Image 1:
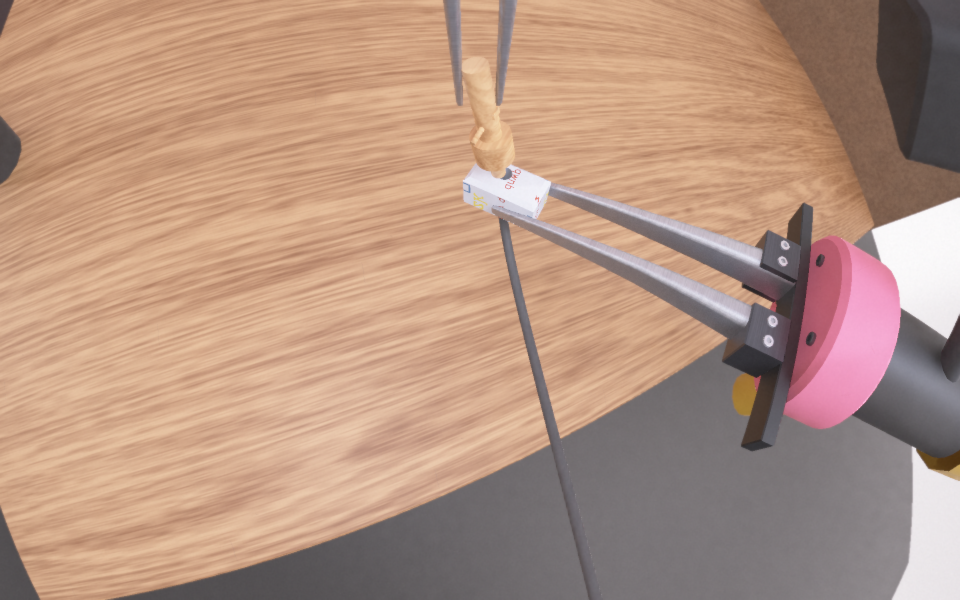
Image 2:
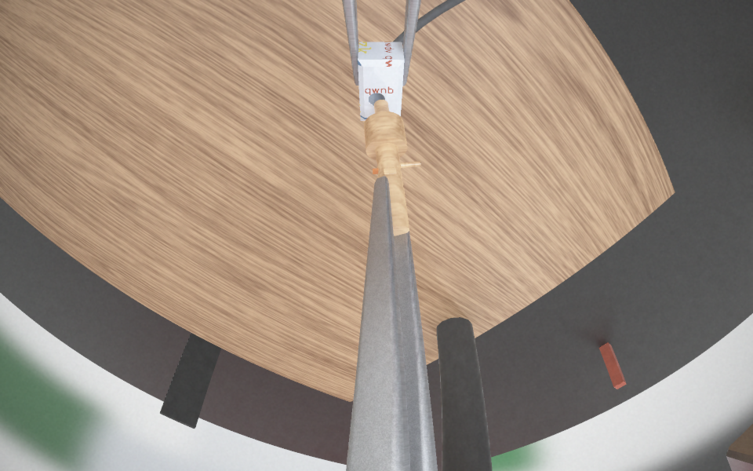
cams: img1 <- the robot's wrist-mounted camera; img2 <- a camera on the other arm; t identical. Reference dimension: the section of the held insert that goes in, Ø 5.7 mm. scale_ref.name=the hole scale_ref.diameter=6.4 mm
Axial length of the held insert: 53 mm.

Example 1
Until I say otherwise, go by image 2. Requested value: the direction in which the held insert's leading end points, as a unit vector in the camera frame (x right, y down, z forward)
[-0.08, -0.93, 0.35]
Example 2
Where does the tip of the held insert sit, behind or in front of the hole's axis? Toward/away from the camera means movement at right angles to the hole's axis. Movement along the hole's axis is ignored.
Behind
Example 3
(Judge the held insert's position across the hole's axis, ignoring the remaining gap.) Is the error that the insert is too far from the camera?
Yes
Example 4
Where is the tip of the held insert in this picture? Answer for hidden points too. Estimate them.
[381, 104]
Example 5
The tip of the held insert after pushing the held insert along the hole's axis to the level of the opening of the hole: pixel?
[381, 102]
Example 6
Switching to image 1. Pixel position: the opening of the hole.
[504, 173]
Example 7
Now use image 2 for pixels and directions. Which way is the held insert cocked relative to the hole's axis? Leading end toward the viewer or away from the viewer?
Toward
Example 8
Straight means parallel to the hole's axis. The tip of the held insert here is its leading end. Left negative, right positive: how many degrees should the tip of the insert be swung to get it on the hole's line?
5°
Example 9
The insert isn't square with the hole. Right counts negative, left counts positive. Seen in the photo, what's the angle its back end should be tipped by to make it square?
5°
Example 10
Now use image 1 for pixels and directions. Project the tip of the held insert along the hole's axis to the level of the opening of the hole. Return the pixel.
[498, 174]
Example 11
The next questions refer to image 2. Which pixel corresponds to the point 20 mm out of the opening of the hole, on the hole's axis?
[376, 134]
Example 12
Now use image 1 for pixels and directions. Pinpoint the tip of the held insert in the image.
[498, 173]
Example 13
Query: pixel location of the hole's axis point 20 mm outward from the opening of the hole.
[507, 138]
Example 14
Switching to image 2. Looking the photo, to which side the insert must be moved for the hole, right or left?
Left
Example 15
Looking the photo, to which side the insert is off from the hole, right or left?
Right
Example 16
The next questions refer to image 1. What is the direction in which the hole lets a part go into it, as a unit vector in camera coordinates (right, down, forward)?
[-0.01, 0.37, 0.93]
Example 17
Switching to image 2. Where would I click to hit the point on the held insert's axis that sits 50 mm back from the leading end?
[395, 221]
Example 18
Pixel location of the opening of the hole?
[376, 99]
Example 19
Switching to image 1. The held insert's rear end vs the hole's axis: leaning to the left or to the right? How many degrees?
Left, 10 degrees
